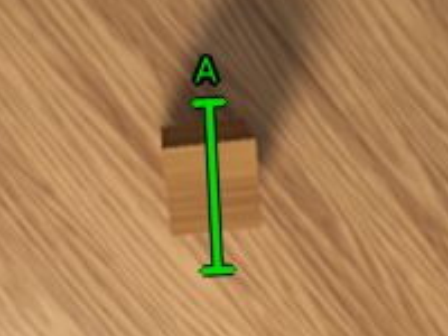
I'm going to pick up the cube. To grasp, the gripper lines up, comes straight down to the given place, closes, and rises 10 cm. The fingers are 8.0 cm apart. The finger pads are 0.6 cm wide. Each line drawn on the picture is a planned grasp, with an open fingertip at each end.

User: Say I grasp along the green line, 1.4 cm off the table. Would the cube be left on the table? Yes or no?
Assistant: No
